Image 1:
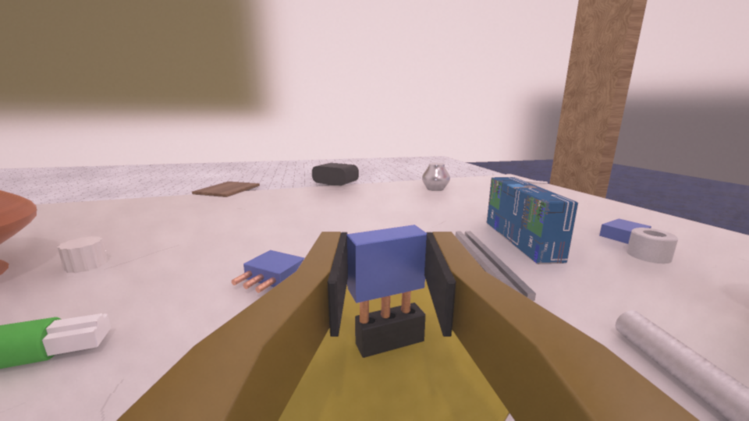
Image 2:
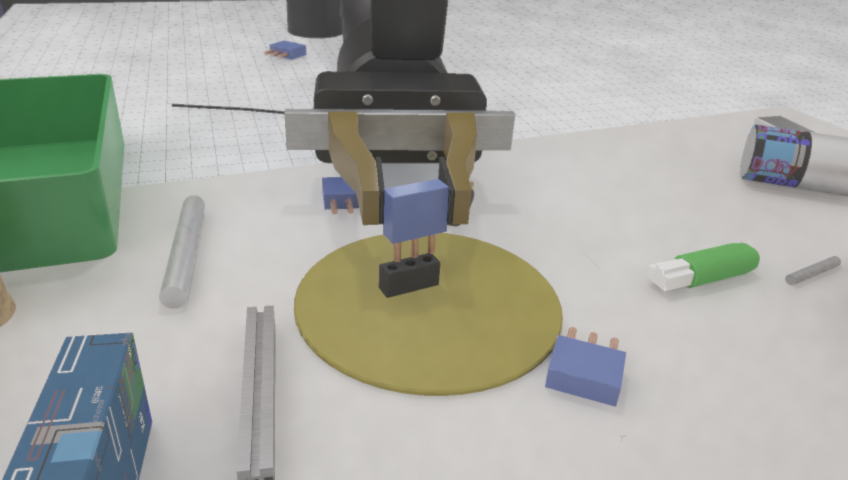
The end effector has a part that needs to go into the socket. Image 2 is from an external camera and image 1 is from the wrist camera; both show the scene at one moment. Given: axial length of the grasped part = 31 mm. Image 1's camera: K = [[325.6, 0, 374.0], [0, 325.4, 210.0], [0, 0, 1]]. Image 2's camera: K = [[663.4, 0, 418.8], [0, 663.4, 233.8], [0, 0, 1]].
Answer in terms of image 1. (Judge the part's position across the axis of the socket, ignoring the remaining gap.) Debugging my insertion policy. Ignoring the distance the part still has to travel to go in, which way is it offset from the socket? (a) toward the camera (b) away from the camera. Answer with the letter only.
a

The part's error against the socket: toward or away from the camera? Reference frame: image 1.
Toward

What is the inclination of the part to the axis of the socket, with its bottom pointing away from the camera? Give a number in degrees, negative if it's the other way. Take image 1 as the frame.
2

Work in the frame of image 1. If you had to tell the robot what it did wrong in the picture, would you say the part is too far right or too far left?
I'd say it's too far left.

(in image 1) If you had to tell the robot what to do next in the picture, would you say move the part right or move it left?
I'd say move it right.

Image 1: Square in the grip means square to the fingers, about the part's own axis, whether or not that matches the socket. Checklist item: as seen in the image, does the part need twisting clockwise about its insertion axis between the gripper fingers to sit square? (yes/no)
Yes

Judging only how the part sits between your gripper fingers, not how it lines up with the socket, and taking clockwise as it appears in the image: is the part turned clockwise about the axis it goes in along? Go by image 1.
No

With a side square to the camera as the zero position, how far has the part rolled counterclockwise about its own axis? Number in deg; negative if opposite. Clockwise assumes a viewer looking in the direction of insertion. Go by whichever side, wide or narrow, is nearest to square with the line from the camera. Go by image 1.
25
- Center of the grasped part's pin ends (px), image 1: [385, 315]
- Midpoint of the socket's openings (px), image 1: [390, 314]
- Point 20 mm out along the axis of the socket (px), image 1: [391, 264]
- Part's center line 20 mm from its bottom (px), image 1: [386, 264]
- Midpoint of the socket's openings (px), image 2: [410, 262]
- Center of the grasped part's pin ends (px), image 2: [414, 256]
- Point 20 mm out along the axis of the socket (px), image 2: [412, 220]
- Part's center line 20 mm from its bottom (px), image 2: [415, 213]
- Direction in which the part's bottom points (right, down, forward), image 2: [-0.03, 0.88, 0.47]
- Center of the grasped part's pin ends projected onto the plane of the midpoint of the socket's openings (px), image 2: [414, 259]
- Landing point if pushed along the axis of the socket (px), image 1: [385, 319]

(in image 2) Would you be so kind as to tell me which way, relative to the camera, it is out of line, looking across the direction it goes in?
Away from the camera

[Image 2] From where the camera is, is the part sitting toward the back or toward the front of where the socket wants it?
back
